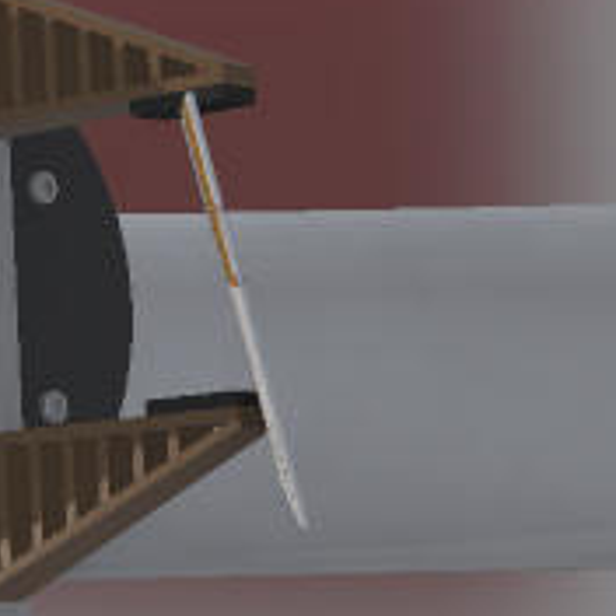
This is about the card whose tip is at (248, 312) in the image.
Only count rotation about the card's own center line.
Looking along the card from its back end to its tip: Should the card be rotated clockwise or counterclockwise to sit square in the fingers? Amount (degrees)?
12.4° counterclockwise
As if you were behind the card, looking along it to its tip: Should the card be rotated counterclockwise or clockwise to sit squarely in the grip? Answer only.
Counterclockwise
